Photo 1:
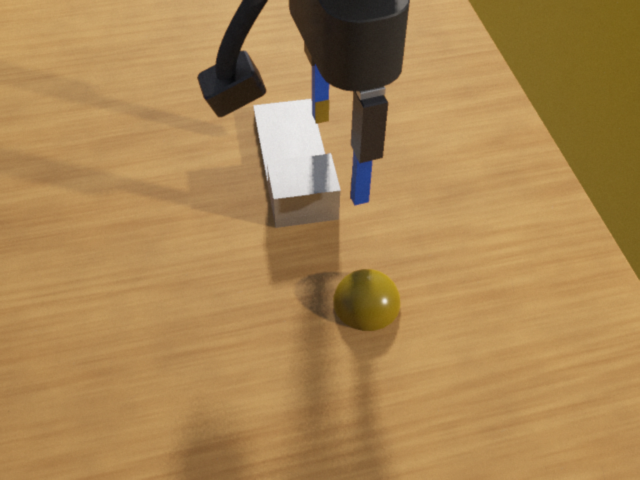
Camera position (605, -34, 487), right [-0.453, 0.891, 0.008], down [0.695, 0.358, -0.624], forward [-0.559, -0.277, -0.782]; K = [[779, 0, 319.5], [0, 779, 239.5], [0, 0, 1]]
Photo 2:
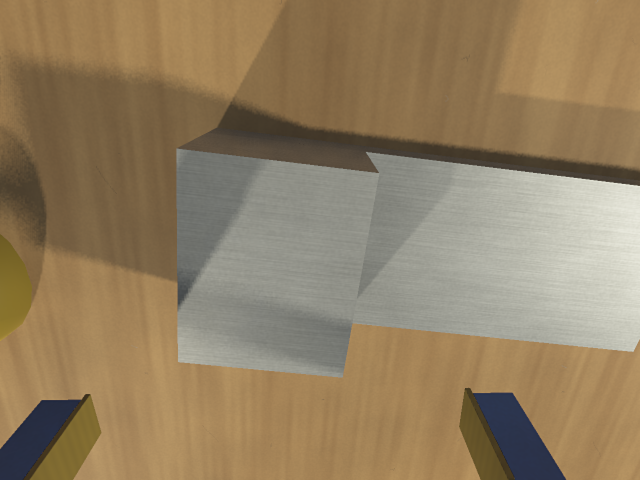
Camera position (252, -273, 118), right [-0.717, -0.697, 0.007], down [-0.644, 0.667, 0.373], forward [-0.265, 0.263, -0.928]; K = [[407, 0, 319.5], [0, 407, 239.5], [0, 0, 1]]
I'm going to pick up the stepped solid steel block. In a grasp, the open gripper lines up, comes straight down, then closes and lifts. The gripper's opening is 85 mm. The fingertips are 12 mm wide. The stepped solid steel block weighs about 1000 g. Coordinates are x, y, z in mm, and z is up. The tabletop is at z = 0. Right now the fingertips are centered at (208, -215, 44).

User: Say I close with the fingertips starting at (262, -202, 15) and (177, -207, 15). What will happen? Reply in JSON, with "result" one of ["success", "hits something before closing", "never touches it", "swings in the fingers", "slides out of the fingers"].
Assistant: {"result": "slides out of the fingers"}
